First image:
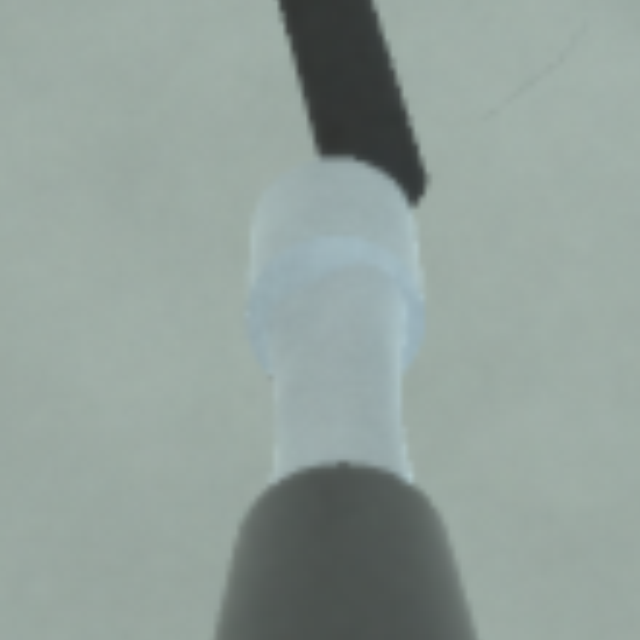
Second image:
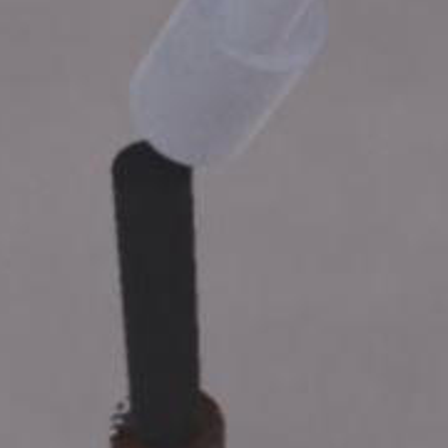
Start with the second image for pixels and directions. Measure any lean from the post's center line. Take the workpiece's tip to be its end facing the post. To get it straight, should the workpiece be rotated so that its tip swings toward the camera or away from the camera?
Toward the camera
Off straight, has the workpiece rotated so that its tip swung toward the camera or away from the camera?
Away from the camera
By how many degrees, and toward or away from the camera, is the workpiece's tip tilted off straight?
14 degrees, away from the camera.
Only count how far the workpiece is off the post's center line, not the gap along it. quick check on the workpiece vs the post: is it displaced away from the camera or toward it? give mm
away from the camera, 2.3 mm
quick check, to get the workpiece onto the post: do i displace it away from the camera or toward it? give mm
toward the camera, 2.3 mm
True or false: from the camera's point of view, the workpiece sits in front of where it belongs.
False
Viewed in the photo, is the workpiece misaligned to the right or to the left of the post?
Right
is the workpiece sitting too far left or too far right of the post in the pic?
too far right
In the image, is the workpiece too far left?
No
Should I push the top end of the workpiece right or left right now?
Left
